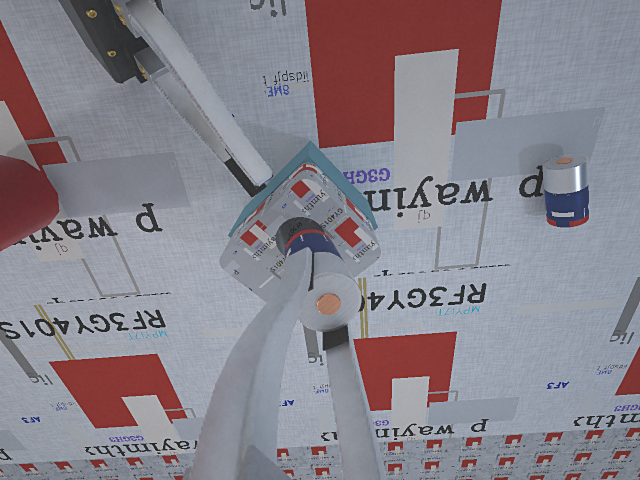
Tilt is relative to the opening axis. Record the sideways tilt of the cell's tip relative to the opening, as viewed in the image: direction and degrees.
Left, 10°
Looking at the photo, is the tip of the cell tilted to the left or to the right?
To the left.
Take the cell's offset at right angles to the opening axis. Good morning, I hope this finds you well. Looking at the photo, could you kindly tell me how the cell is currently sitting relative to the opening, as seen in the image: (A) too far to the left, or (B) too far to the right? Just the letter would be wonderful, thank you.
B
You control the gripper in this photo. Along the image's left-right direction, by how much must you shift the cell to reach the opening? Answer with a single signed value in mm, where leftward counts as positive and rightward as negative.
+7 mm
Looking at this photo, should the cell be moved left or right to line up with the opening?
It should be moved left.
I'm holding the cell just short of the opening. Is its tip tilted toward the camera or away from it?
Away from the camera.
